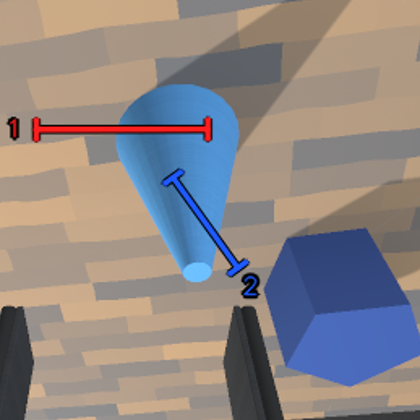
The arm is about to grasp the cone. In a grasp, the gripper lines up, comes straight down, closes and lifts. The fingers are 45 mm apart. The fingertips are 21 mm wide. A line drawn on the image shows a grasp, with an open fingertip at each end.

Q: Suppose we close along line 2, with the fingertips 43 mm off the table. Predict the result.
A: It's held firmly, and lifts cleanly.
